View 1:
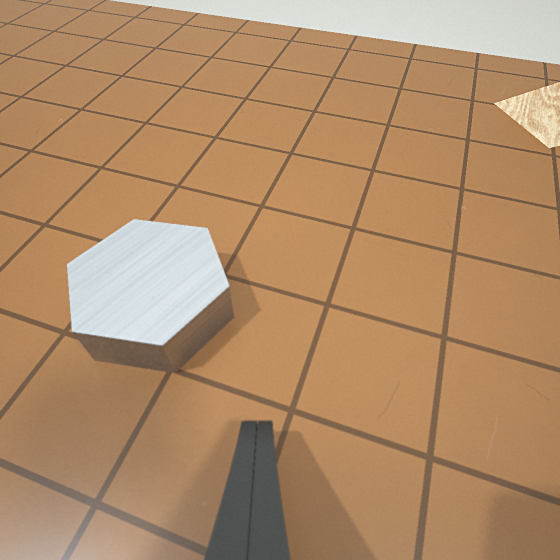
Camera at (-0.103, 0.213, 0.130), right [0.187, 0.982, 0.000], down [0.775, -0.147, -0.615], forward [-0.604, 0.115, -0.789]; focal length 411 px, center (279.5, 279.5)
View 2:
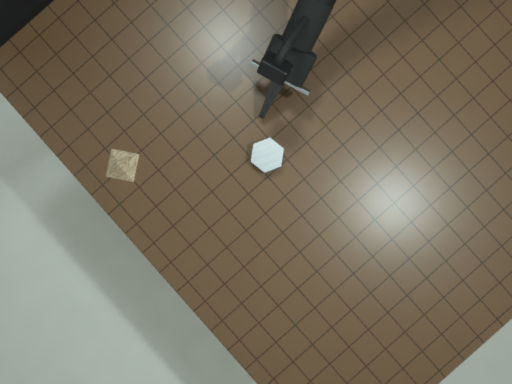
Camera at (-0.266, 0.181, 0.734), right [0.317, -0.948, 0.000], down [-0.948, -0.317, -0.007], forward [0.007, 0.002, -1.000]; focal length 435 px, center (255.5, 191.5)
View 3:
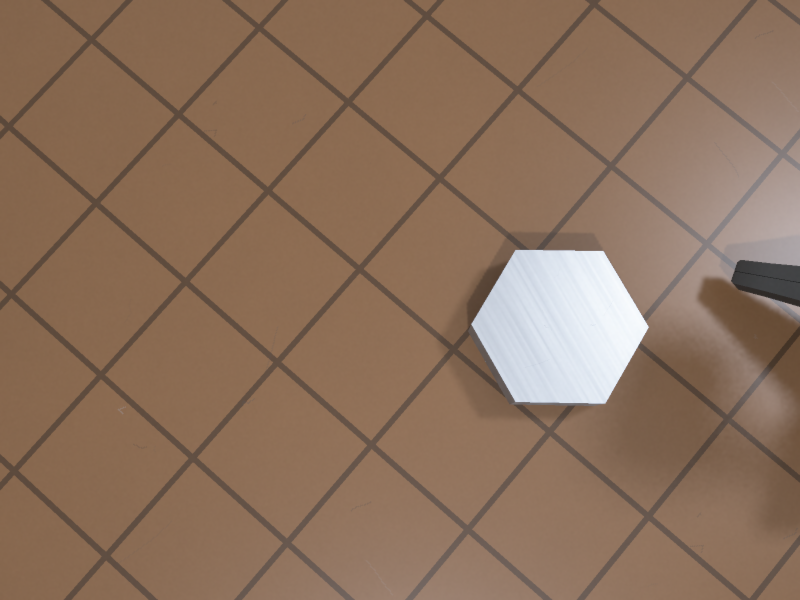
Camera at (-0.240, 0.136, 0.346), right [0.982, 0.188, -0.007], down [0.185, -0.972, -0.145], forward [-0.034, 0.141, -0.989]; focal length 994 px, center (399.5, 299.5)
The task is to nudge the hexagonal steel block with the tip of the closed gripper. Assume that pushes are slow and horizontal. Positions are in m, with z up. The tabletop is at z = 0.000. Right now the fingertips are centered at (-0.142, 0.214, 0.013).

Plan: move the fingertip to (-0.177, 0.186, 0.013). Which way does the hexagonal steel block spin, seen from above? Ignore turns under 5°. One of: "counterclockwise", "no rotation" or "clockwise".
clockwise
